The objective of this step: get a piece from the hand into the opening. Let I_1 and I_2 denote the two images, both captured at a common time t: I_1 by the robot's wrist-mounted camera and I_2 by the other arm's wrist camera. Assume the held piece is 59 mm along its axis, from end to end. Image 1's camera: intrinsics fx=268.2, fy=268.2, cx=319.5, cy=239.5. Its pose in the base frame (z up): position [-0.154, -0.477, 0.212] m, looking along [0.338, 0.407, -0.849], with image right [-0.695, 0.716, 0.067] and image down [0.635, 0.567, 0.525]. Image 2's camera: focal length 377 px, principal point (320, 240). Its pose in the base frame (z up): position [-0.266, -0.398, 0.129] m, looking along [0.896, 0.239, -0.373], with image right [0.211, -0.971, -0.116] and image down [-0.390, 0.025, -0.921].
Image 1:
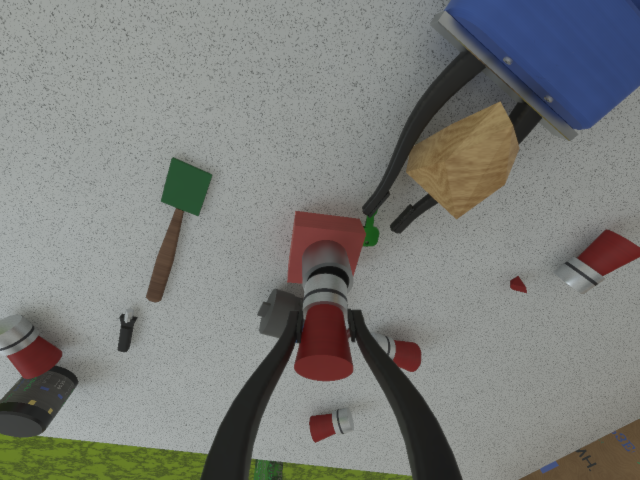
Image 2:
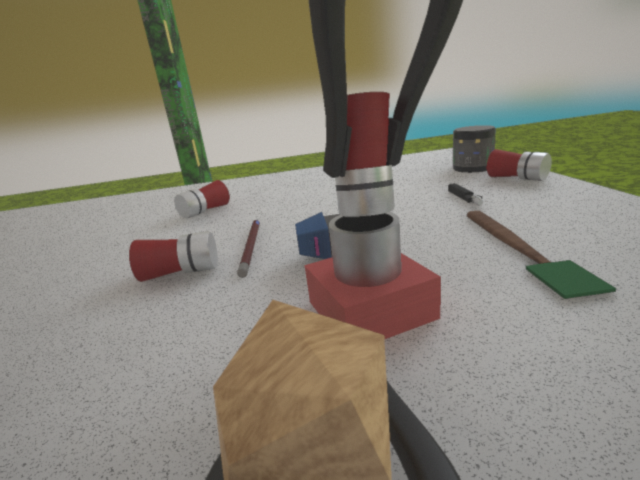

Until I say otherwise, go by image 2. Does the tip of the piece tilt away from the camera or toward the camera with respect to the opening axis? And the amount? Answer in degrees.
toward, 11°

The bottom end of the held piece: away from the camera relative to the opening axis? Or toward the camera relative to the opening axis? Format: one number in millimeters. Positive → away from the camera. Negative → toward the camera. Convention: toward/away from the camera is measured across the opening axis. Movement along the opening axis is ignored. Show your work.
Image 2: tip at (366, 212), opening at (363, 221)
Image 1: tip at (325, 287), opening at (328, 283)
Let g be the gap along the axis, d the offset away from image 2's camera, and s the offset to the right in image 2
s ≈ 2.0 mm
In image 2 it looks 4.8 mm out along the axis: 0.94 g + 0.34 d = 4.8
In image 1 it looks -2.1 mm across the axis (right is positive): -0.69 d - 0.72 s = -2.1
Solving: g = 4.8 mm, d = 1.0 mm
Answer: 1.0
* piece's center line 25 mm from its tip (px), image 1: (325, 316)
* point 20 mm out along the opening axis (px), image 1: (330, 302)
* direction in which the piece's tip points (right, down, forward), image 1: [0.04, -0.66, 0.75]
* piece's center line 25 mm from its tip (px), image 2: (362, 166)
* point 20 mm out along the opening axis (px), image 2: (361, 185)
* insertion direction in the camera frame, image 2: [0.12, 0.92, 0.37]
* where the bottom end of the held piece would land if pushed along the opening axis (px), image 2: (367, 220)
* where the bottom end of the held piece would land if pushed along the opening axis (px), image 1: (325, 282)
